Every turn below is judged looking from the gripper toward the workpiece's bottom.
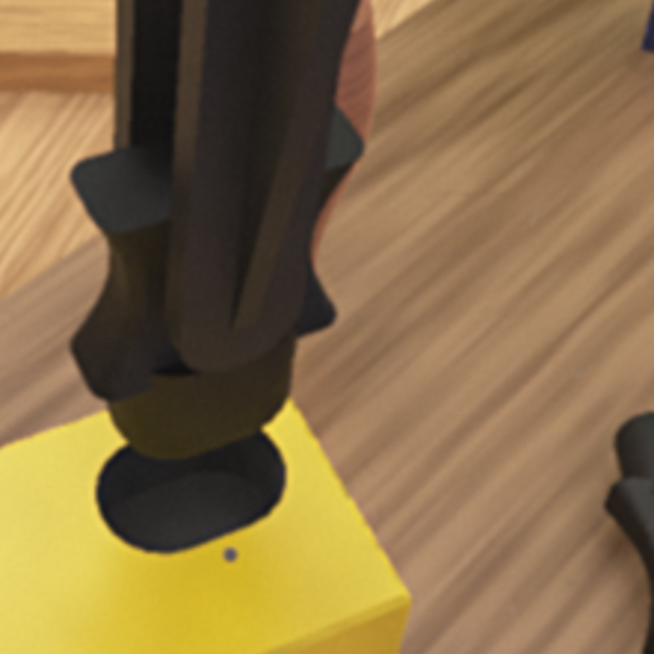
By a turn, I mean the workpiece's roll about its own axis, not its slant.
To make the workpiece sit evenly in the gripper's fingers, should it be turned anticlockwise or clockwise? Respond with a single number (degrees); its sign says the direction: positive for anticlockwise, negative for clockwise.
0
